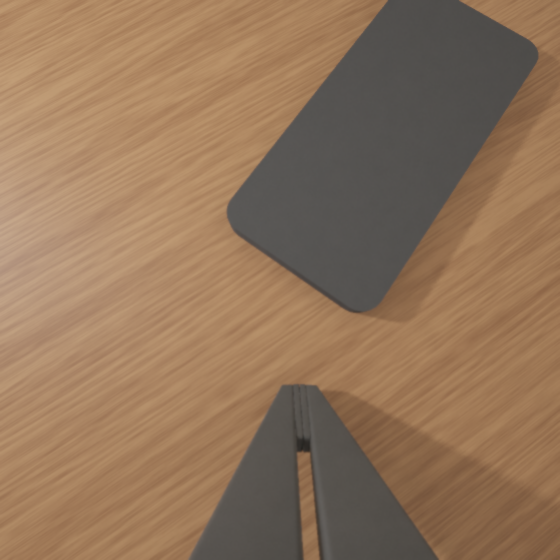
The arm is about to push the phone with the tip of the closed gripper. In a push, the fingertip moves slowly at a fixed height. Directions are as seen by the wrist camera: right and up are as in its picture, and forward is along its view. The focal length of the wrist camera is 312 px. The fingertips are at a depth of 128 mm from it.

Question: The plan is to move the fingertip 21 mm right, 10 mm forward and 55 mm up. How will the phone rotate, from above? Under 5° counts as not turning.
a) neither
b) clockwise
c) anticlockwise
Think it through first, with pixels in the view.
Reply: The push goes from (298, 390) to (345, 259).
In the view, it goes mostly up.
The center of mass is at (387, 134).
The push's line passes through the center of mass.
Pushing up, through the center of mass, slides it with almost no turn.
Answer: a
